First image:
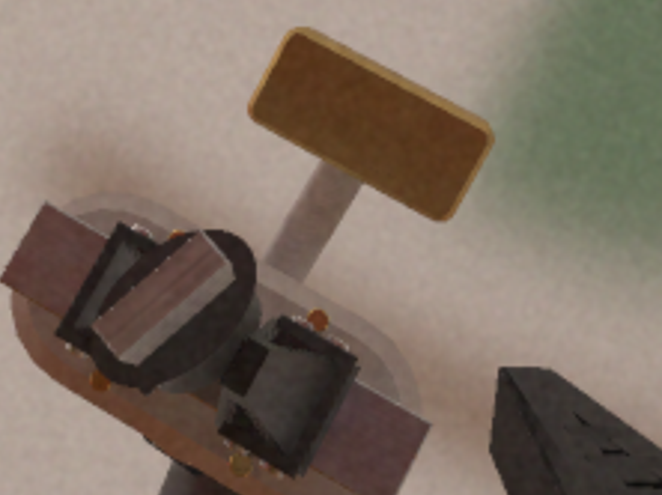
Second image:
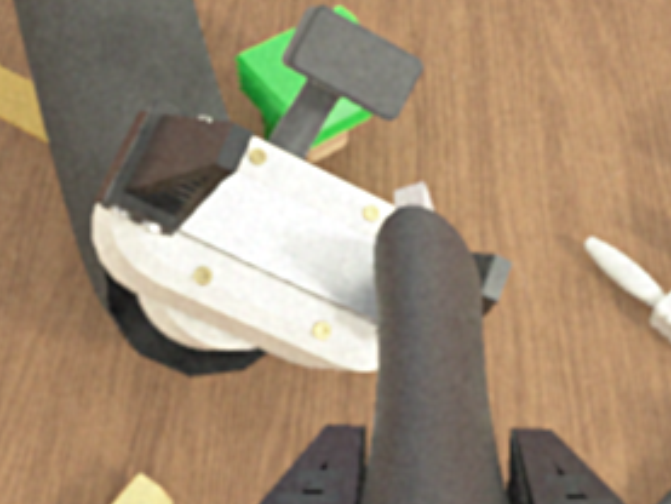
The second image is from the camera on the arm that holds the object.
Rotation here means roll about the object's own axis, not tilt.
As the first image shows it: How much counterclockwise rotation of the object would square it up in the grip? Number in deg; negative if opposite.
20
